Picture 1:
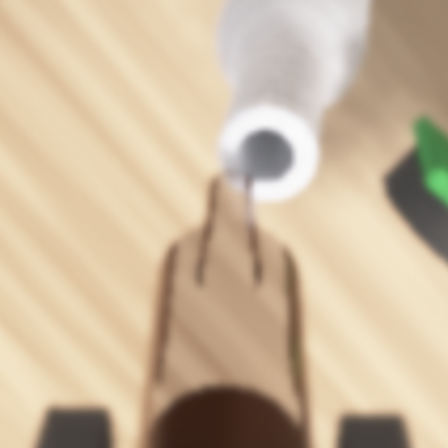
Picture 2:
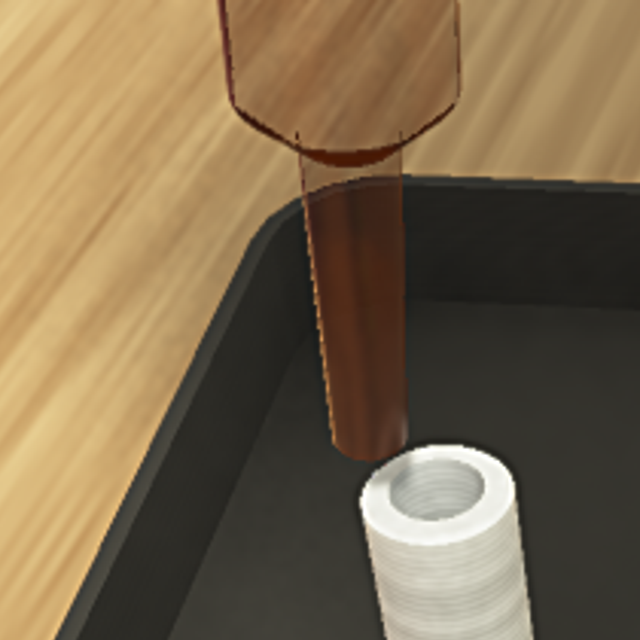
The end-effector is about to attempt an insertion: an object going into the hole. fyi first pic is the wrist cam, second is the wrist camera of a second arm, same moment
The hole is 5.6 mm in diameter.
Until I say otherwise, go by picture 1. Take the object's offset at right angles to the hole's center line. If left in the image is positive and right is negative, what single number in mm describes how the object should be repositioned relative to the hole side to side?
-2.4 mm

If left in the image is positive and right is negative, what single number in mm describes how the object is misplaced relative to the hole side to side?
+2.4 mm

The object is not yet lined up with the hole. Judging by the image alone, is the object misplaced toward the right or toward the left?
Toward the left

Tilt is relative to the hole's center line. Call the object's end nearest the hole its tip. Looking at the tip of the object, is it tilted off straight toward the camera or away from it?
Away

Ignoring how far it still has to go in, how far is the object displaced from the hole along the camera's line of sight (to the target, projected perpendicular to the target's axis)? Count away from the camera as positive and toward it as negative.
+2.7 mm

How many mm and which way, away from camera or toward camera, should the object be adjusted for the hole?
2.7 mm toward the camera.

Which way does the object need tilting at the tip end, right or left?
Right

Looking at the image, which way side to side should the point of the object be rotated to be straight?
Right

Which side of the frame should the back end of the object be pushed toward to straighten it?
Left
